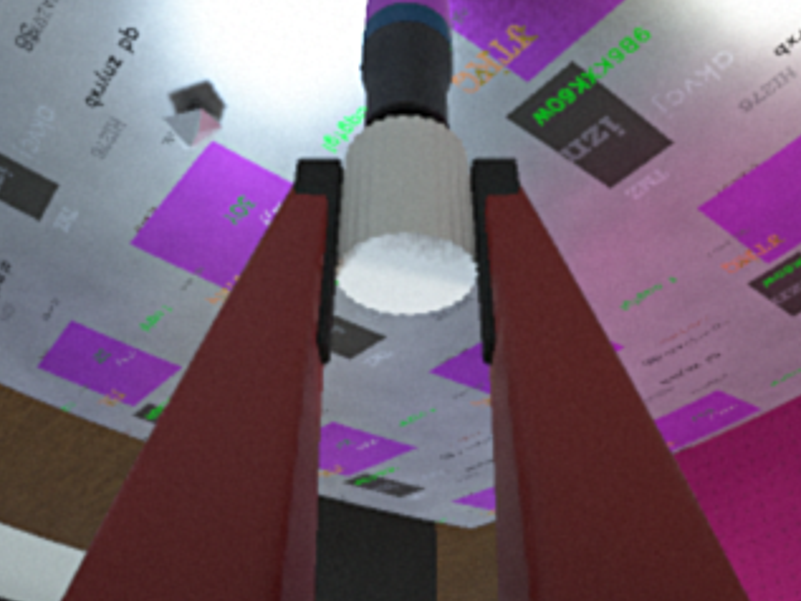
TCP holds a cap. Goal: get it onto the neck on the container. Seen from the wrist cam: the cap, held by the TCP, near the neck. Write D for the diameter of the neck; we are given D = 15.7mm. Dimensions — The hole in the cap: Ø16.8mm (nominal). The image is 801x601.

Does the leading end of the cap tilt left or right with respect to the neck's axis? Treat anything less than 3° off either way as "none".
none
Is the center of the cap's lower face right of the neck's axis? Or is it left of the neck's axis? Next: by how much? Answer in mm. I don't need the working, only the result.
0.0 mm
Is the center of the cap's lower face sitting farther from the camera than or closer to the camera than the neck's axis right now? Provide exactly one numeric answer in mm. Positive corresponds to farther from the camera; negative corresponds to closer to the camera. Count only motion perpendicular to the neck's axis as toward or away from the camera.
0.5
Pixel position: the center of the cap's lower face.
(406, 161)
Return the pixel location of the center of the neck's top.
(406, 135)
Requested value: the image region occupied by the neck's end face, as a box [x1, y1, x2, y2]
[363, 102, 449, 165]
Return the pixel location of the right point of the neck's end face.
(449, 135)
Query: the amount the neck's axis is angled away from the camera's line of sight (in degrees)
43°
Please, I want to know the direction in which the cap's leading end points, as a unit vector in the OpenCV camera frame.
[0.00, -0.68, 0.74]
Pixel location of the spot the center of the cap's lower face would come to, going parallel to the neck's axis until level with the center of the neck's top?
(406, 137)
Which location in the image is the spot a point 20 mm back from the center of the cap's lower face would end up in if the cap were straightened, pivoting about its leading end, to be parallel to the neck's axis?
(406, 253)
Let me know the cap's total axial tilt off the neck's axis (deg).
0°
